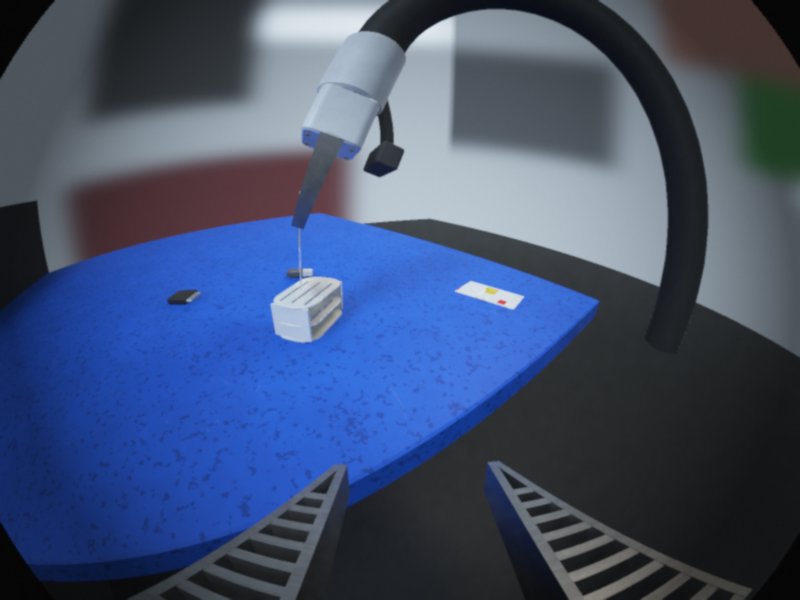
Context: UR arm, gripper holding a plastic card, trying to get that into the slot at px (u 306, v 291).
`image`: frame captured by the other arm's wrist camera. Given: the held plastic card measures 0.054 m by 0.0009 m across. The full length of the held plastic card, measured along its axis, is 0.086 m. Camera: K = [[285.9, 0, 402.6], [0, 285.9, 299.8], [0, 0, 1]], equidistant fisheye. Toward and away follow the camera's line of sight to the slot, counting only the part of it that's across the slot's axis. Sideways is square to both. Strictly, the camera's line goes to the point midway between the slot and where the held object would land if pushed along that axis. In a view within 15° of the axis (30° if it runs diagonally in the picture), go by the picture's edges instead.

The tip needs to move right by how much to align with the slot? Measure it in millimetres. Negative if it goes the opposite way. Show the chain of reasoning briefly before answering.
Tip at (300, 282), slot at (306, 291)
Gap along the axis ≈ 10.5 mm
Pushed straight in, it lands at (301, 292)
Its miss has a component of 5.2 px left
Scale that way ≈ 0.99 px/mm
Offset = 5.2 / 0.99 = 5.3 mm
So: 5.3
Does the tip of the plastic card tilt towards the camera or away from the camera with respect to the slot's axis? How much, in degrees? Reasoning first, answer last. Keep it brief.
If it were straight, the plastic card would be seen about 70° from end-on
It's seen about 78° from end-on
Its top leans 78 - 70 = 8° away from the camera, so its tip points towards the camera
So: Towards, 8 degrees
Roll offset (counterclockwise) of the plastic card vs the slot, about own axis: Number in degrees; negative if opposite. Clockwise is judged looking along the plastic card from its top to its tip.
32
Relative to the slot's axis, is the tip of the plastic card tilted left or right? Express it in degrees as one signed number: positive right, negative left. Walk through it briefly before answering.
Tip at (300, 282)
50 mm back along its center line: (299, 231)
If it were straight, that would be at (297, 232)
The difference has a component of 2.6 px right
At about 1.05 px/mm, that's 2.6 / 1.05 = 2.5 mm
Its top leans asin(2.5 / 50) = 3° that way, so its tip points left
So: -3
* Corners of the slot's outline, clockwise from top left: (290, 302), (318, 282), (321, 282), (293, 303)
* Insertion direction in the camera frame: [-0.04, 0.91, 0.41]
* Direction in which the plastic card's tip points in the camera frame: [-0.04, 0.96, 0.28]
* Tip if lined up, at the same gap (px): (306, 281)
